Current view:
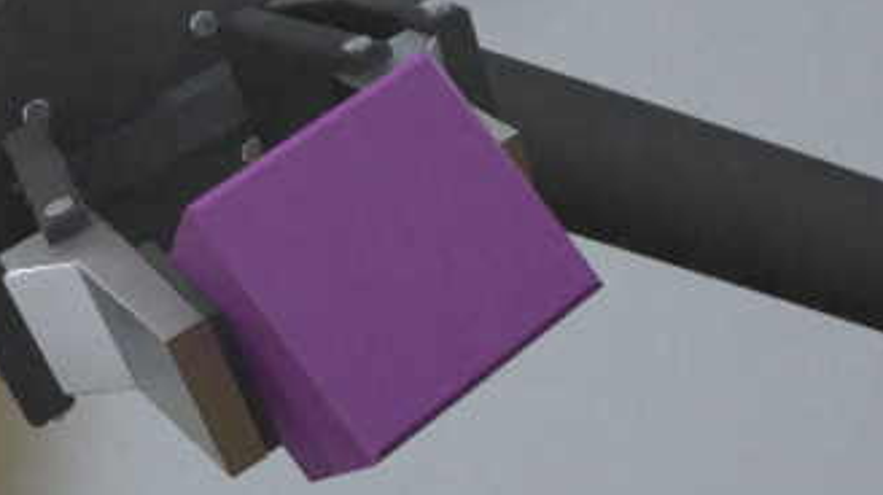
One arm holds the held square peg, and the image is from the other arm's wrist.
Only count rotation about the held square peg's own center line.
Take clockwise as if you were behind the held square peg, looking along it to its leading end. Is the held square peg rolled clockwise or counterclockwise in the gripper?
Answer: clockwise
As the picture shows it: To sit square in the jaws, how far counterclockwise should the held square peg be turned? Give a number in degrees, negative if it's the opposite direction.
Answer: -4
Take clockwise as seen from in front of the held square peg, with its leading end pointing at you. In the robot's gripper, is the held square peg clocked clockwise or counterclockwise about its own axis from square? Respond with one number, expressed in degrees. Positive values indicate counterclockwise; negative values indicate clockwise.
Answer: 4
